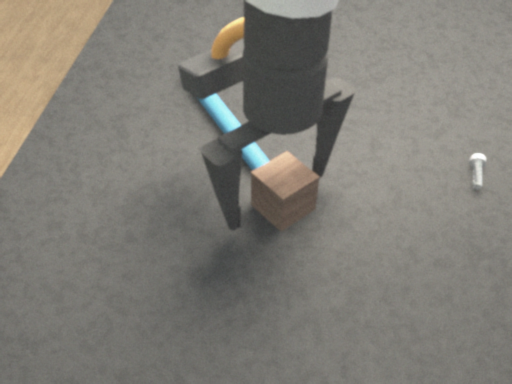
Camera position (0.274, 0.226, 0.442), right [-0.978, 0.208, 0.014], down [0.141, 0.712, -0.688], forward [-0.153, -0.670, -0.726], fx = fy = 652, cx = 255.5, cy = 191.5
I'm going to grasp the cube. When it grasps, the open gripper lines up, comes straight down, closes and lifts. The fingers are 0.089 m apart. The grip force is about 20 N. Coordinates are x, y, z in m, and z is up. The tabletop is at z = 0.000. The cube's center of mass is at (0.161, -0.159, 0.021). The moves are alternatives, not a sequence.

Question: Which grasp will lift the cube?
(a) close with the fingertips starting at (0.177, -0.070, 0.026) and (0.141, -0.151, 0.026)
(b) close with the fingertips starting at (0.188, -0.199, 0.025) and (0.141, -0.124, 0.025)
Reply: (b)

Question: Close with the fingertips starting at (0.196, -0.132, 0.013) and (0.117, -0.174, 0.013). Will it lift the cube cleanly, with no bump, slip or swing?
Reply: Yes

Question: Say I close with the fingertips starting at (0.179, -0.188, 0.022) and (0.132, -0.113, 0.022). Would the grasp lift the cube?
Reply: Yes.

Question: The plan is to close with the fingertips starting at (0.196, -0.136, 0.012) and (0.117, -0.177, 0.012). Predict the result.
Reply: It's held firmly, and lifts cleanly.

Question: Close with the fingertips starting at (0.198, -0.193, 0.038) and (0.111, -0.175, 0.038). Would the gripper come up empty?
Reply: Yes.

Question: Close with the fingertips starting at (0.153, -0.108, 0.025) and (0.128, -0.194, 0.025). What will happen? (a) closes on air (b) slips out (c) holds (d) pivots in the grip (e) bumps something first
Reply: b

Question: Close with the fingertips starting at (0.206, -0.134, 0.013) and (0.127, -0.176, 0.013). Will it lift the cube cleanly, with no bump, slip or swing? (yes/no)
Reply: yes

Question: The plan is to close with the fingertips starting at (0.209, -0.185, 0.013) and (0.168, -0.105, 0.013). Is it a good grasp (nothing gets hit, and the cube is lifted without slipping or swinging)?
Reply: No.

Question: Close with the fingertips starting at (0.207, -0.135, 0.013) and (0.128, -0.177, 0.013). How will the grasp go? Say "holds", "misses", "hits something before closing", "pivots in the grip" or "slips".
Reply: holds
